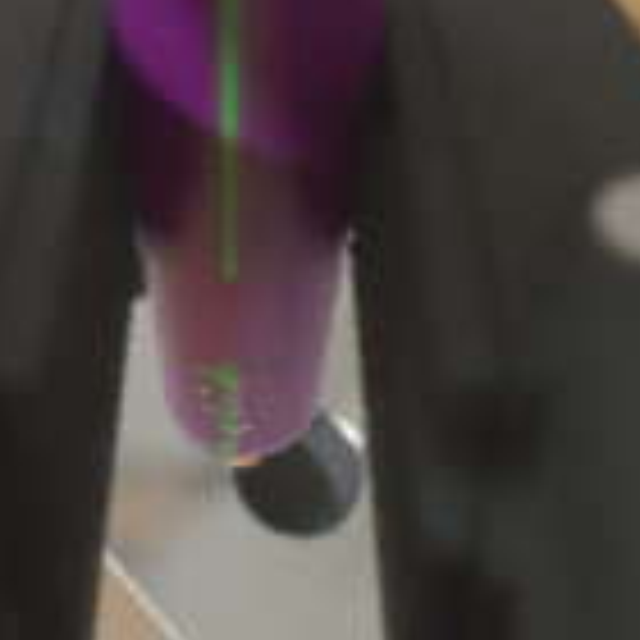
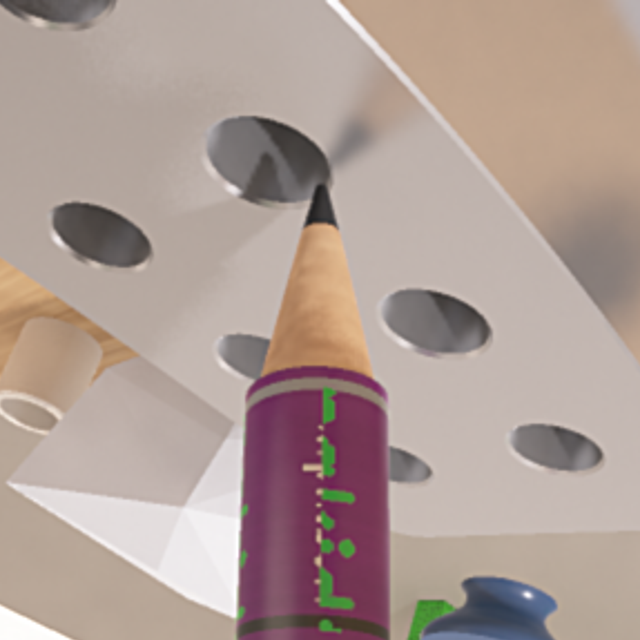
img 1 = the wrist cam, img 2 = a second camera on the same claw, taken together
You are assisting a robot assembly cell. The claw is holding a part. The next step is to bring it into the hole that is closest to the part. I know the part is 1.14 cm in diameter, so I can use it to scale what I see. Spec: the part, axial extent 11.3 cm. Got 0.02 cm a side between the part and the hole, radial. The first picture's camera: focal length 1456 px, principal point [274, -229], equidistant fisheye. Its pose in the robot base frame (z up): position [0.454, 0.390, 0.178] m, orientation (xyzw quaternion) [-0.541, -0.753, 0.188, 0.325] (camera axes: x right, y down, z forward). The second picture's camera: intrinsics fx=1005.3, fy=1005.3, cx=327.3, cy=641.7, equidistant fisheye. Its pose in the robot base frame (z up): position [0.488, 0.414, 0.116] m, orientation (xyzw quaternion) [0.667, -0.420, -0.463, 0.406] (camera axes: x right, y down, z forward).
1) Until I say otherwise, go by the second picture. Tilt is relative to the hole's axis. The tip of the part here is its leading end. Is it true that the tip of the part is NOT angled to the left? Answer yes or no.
no

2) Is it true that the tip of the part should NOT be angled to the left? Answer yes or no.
yes

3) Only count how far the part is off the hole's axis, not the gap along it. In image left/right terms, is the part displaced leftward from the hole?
No
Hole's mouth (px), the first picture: [300, 471]
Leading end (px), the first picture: [241, 463]
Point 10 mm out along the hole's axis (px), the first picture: [338, 443]
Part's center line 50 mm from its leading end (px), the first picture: [244, 221]
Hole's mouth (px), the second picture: [265, 164]
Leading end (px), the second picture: [321, 187]
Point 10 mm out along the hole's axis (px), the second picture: [229, 247]
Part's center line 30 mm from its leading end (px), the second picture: [315, 496]
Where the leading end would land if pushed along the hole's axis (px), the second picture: [325, 177]
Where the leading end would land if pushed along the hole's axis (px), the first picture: [237, 467]

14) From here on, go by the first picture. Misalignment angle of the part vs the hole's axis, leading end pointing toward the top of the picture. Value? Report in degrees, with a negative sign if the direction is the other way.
-1
